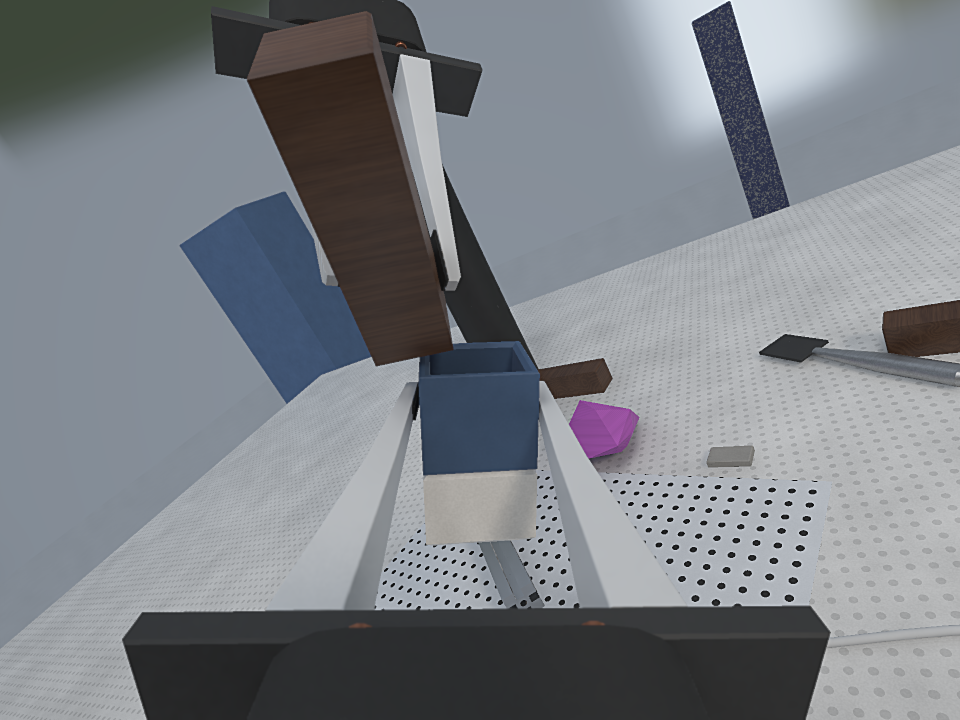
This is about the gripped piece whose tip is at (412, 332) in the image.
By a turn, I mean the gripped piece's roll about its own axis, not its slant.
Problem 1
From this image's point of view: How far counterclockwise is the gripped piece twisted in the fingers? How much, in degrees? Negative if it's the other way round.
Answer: -7
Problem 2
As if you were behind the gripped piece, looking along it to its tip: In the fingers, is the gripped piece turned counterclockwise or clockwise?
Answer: clockwise
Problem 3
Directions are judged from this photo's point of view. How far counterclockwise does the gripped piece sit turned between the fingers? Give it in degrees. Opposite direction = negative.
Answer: -7
